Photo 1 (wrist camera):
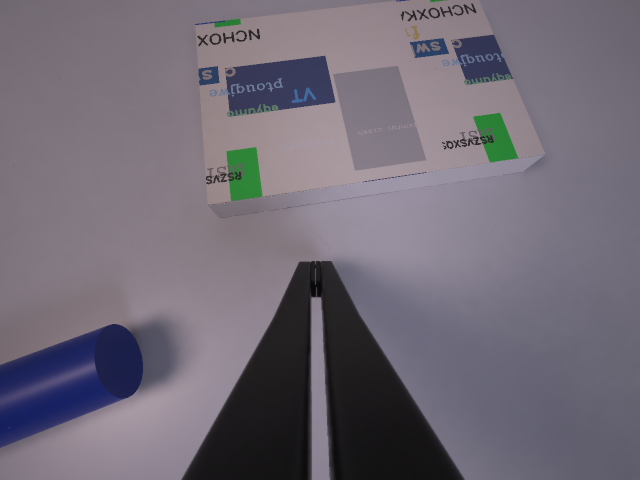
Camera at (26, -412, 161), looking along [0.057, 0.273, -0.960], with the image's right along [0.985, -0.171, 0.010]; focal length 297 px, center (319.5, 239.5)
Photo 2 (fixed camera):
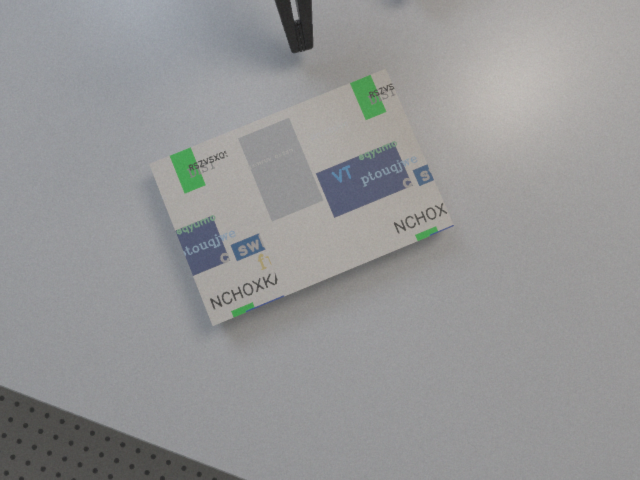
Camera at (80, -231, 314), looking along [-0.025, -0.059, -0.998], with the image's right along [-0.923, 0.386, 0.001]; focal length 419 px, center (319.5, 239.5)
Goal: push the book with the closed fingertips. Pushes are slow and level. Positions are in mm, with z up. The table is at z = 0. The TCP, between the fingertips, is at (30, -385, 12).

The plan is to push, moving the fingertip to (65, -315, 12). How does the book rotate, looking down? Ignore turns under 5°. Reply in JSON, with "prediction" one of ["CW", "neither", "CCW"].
{"prediction": "neither"}
